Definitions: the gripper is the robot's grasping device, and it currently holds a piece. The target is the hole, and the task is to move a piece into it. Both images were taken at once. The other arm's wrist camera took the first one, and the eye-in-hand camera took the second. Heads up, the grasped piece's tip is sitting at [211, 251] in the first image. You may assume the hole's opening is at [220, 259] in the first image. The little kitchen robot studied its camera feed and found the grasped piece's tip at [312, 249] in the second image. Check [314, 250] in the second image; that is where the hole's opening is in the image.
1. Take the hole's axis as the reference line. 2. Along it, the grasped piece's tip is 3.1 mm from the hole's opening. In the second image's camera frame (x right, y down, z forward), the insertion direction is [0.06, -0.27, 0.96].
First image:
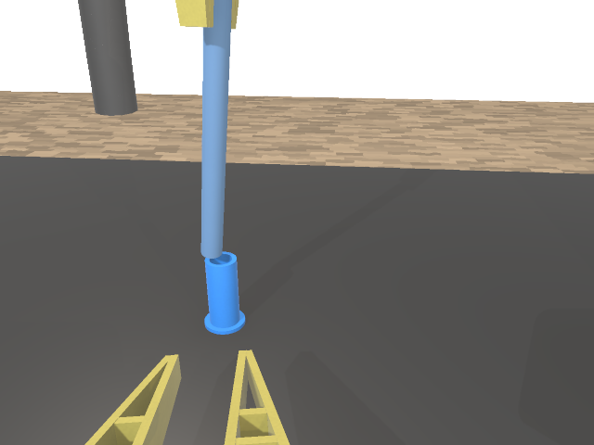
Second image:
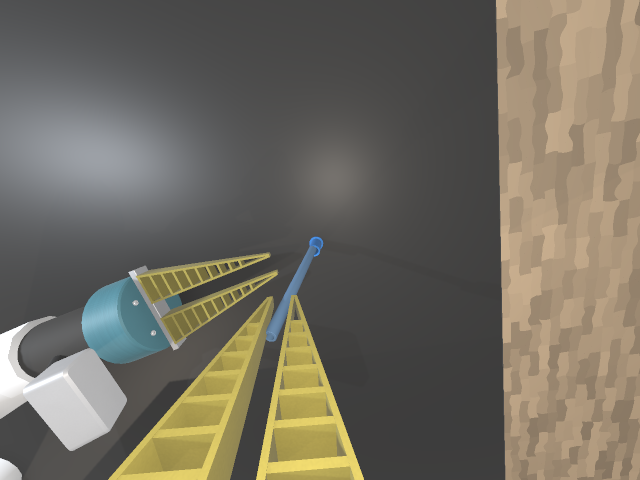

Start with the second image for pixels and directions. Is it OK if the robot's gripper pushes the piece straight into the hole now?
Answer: Not yet. Swing the piece's rear end 5 deg right and 11 deg toward the camera, pivoting on its tip. Move the piece 2.0 mm right and 2.3 mm away from the camera. Then slide it straight in.
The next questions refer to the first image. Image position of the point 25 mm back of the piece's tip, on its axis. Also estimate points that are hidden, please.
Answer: [213, 192]
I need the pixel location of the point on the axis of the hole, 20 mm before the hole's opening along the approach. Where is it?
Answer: [217, 207]
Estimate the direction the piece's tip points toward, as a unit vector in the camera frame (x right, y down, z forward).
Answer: [-0.11, 0.81, 0.57]
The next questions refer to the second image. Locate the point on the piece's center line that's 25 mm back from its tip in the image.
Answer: [306, 262]
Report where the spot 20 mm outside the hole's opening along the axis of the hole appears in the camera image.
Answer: [312, 257]
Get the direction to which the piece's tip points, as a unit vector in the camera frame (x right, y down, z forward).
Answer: [0.19, -0.41, 0.89]
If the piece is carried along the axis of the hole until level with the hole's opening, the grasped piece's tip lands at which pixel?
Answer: [312, 248]
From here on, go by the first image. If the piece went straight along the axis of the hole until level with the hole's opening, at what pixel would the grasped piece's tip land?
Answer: [212, 259]
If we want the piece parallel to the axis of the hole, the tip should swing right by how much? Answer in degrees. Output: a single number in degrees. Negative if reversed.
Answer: 5
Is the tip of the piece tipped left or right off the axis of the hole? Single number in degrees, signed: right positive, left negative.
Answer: -5
